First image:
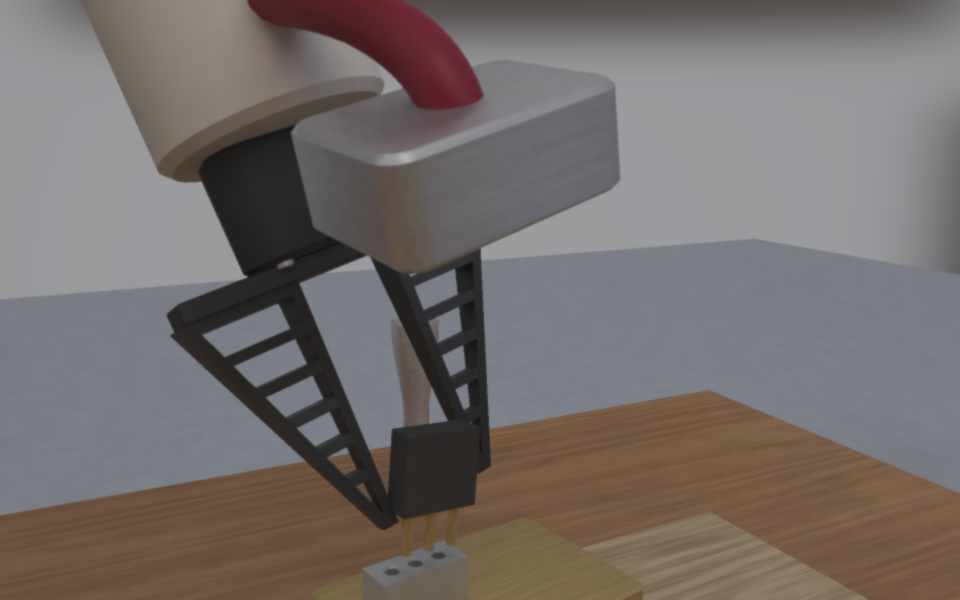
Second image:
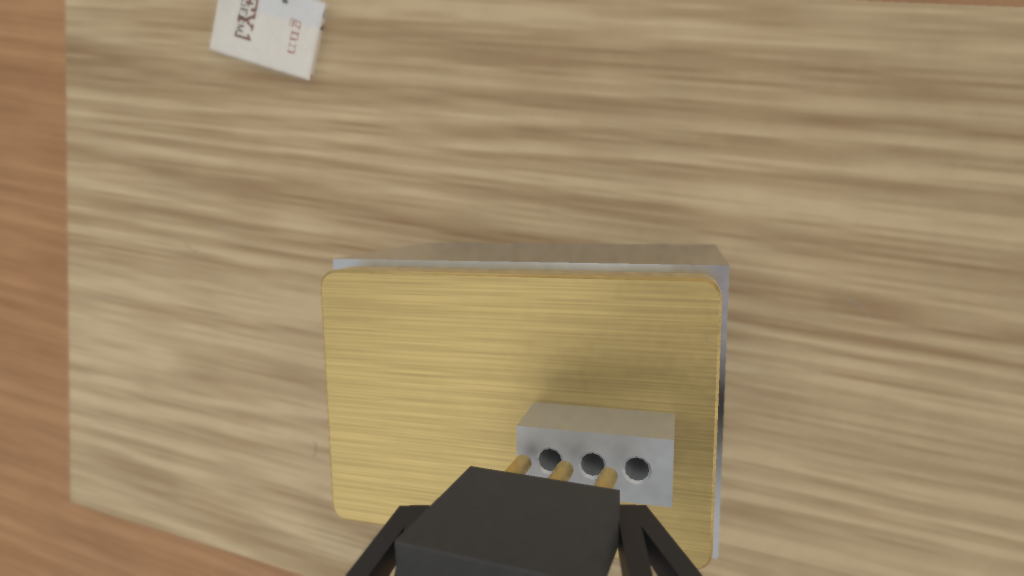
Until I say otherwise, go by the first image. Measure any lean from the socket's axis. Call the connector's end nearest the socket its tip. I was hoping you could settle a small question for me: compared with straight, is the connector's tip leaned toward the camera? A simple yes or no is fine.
Yes

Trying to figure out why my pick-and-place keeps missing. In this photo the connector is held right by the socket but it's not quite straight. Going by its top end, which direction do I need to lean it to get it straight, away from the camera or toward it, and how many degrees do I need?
Toward the camera, 3.6°

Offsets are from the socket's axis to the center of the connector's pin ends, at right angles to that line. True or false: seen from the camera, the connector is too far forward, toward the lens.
False

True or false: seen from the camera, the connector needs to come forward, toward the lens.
True

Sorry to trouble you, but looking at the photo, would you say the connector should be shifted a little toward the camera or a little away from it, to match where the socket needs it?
toward

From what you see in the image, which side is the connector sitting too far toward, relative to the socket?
The right

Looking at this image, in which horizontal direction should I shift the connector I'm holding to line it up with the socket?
To the left.

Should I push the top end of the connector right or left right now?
Left
